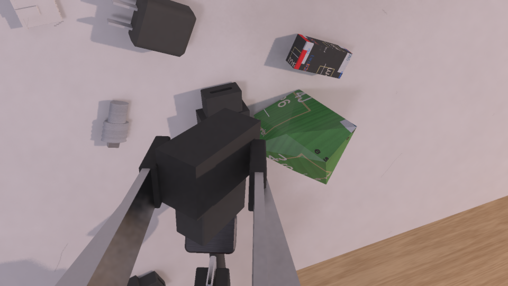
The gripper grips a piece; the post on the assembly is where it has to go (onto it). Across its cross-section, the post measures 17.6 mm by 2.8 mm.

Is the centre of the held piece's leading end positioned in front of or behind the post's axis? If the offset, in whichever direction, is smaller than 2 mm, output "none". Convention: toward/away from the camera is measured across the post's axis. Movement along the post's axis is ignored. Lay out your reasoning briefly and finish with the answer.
Leading end at (212, 218), post at (211, 269)
Gap along the axis ≈ 20.8 mm
Pushed straight on, it lands at (212, 254)
Its miss has a component of 15.2 px away from the viewer
Scale that way ≈ 1.69 px/mm
Offset = 15.2 / 1.69 = 9.0 mm
Answer: Behind
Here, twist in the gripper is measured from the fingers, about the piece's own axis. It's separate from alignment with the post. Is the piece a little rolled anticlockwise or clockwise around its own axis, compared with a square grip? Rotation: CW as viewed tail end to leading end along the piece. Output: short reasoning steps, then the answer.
Across its leading end, its midline runs from (198, 211) to (225, 225)
Square in the fingers, that would run from (194, 217) to (229, 219)
So it's rolled about 32° clockwise
Answer: Clockwise
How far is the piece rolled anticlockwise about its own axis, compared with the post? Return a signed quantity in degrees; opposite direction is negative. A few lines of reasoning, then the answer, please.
Across its leading end, its midline runs from (198, 211) to (225, 225)
Matched to the post, that would run from (194, 217) to (229, 219)
So it's rolled about 32° clockwise
Answer: -32
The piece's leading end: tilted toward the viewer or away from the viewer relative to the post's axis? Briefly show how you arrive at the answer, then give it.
If it were straight, the piece would be seen about 50° from end-on
It's seen about 47° from end-on
Its tail end leans 50 - 47 = 3° toward the viewer, so its leading end points away from the viewer
Answer: Away
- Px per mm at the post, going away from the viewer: 1.8
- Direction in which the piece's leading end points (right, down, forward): [-0.06, 0.85, 0.52]
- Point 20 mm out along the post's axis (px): (210, 234)
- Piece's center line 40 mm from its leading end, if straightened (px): (210, 136)
